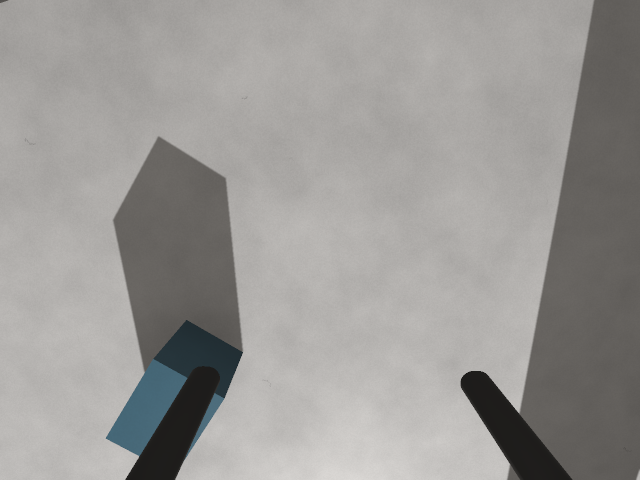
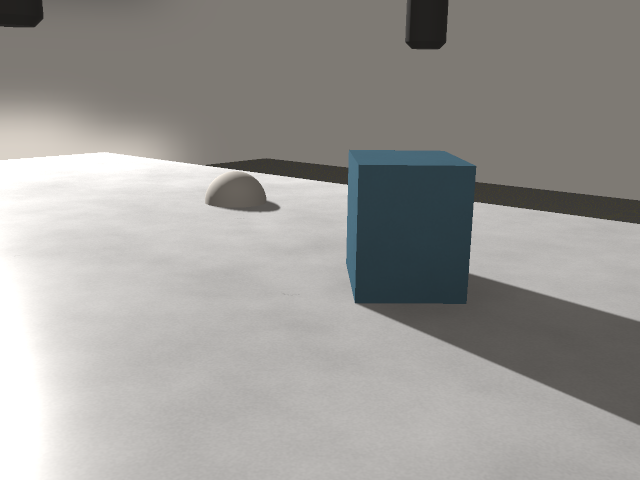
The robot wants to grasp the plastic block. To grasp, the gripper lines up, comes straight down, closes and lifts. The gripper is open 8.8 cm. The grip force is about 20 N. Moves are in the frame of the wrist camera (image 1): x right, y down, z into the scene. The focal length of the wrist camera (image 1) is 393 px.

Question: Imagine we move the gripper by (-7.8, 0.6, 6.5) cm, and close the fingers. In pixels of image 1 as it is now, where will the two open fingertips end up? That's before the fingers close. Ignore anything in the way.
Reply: (106, 345) and (271, 348)

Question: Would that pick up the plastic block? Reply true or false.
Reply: false

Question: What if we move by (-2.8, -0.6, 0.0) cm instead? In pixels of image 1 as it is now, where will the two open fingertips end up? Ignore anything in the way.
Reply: (145, 361) and (383, 365)

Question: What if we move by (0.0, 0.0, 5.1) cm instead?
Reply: (246, 340) and (422, 343)
